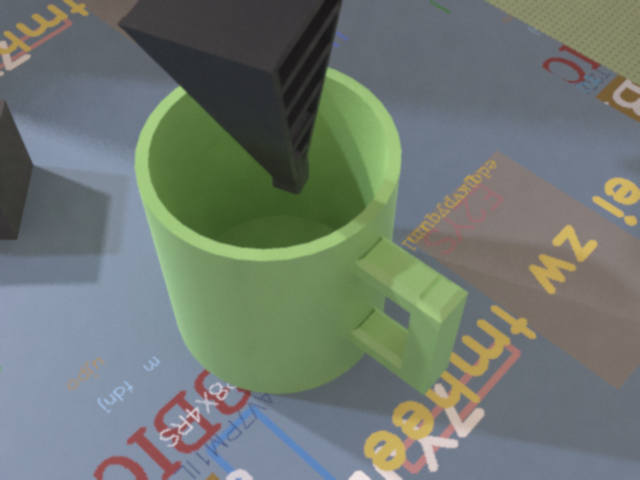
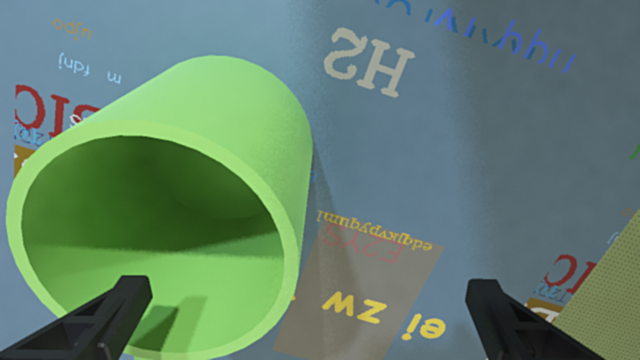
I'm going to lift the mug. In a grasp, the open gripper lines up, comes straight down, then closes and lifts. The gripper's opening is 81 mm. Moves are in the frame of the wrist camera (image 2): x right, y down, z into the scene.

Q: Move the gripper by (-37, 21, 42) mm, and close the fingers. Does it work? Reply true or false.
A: true

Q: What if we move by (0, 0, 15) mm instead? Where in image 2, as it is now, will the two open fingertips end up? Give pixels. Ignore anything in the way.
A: (171, 273) and (448, 276)

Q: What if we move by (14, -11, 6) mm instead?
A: (212, 241) and (510, 243)

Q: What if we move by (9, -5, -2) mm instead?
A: (184, 270) and (505, 273)

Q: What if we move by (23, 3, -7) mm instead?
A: (233, 305) and (571, 309)
